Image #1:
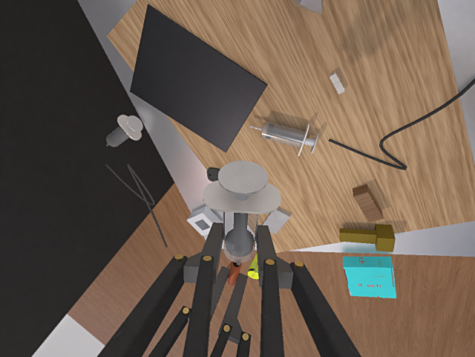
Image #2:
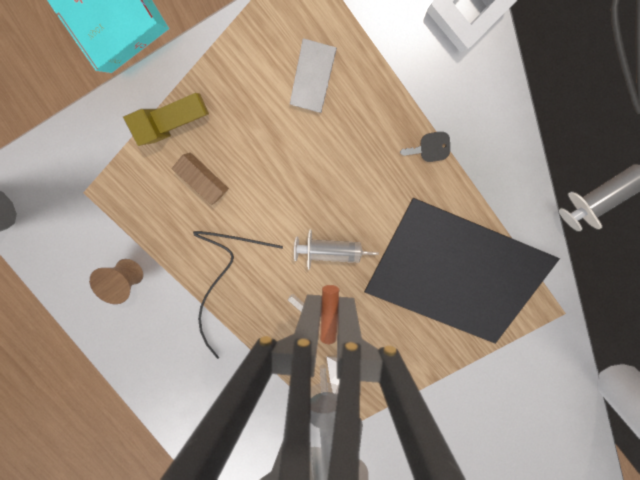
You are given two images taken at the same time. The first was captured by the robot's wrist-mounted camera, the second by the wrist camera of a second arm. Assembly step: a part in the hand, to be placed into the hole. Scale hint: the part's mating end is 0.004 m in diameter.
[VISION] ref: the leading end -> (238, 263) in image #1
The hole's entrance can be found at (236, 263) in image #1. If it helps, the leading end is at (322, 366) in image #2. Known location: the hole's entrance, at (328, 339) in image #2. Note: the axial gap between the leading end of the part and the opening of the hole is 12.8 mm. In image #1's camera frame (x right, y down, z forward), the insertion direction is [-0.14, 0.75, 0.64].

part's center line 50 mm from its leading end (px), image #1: (240, 223)
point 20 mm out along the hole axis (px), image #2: (326, 368)
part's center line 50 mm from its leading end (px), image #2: (328, 437)
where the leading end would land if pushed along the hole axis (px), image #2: (323, 347)
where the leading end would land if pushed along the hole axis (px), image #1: (236, 271)

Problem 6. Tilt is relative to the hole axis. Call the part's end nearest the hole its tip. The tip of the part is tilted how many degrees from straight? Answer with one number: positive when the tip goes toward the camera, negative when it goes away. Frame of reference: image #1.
-2°

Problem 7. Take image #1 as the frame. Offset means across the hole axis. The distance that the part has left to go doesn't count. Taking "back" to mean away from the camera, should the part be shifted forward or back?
back

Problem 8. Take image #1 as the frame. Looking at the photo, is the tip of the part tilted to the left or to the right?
To the right.

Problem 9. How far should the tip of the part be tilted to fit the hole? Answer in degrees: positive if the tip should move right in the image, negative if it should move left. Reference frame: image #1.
-6°

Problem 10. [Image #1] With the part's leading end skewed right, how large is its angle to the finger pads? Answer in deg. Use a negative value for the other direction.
0

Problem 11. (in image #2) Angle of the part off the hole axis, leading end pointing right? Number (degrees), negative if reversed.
-6

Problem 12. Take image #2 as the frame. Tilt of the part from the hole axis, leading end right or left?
left
